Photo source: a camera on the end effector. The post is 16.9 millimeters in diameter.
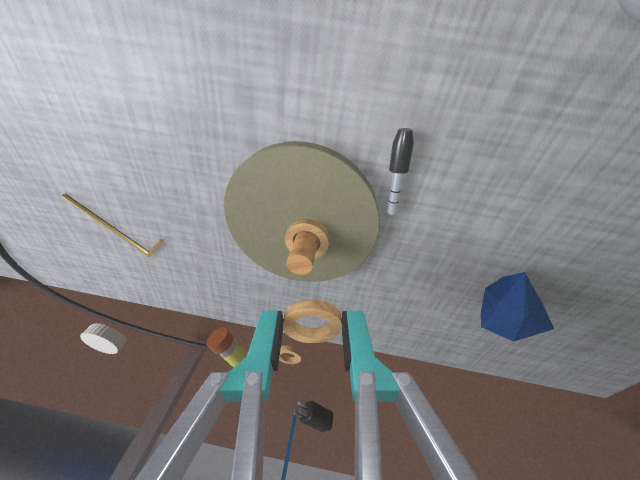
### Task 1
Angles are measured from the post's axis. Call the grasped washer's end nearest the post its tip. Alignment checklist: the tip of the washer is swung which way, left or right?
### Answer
left
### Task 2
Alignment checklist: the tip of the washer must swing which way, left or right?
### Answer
right
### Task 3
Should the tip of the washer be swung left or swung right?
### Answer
It should be swung right.
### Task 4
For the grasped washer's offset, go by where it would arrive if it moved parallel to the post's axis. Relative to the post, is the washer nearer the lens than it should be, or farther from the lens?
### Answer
Farther
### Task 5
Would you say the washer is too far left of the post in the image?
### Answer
No
